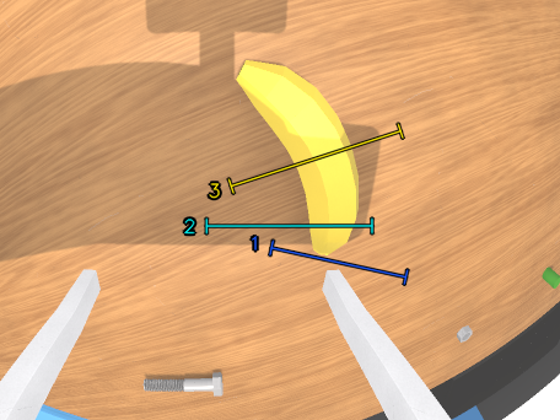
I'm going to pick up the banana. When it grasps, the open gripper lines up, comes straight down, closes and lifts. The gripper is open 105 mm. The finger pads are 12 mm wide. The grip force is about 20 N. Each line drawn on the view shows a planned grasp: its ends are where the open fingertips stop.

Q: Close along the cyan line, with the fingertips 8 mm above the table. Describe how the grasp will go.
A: It's held firmly, and lifts cleanly.
